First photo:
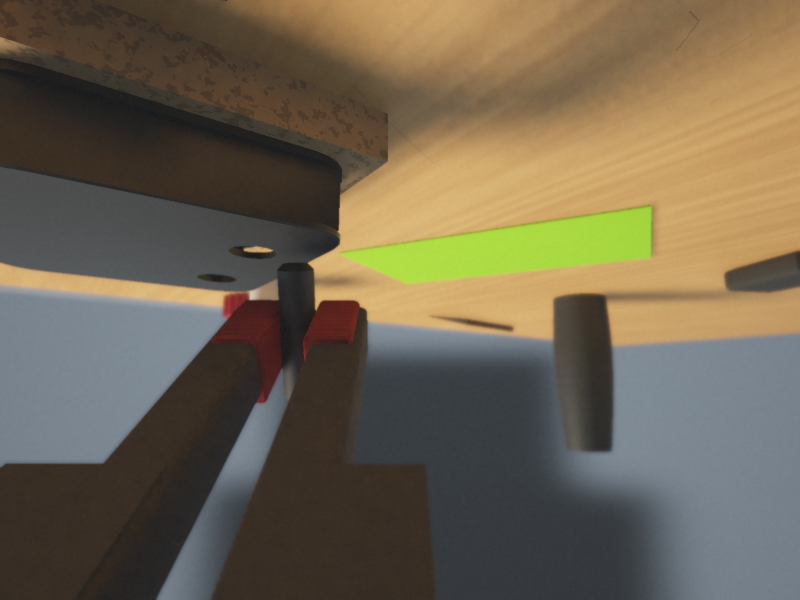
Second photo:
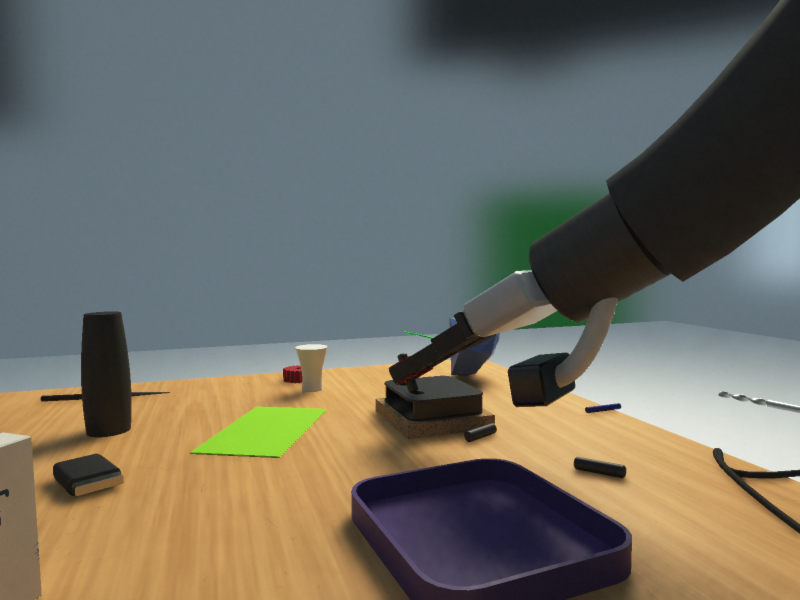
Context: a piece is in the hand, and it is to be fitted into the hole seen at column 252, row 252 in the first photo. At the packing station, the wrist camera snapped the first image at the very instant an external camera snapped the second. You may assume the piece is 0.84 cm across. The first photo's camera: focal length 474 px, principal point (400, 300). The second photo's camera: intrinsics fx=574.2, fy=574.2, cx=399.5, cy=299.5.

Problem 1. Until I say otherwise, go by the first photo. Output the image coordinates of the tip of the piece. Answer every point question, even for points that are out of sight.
(295, 263)

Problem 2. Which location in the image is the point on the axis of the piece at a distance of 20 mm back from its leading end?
(299, 347)

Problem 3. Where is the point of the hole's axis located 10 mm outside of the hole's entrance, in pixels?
(250, 293)

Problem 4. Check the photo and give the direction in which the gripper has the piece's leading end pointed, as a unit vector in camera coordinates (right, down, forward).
[-0.01, -0.98, -0.19]

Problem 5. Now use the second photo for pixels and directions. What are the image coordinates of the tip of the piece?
(414, 391)

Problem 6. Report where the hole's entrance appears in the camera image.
(417, 392)

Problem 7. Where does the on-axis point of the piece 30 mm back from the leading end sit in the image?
(402, 356)

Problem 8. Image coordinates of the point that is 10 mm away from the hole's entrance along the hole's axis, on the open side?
(417, 381)

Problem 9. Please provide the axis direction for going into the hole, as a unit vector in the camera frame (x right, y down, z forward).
[0.01, 1.00, 0.09]

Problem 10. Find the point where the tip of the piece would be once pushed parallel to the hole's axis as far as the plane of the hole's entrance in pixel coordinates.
(414, 396)

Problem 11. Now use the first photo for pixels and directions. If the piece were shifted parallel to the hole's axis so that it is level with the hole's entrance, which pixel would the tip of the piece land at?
(296, 248)

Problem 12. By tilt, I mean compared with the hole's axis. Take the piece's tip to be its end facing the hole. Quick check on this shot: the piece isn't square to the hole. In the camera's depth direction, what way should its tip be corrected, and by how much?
Away from the camera, 21°

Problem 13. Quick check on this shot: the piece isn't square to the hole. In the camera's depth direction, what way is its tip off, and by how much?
Toward the camera, 21°

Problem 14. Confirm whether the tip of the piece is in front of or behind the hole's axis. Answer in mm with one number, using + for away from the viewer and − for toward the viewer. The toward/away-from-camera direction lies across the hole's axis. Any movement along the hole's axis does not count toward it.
-6.6

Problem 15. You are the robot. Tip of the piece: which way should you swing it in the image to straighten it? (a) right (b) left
a

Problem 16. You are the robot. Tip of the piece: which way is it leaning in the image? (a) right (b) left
b

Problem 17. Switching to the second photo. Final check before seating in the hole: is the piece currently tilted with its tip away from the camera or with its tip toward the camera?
It is tilted with its tip 12° toward the camera.
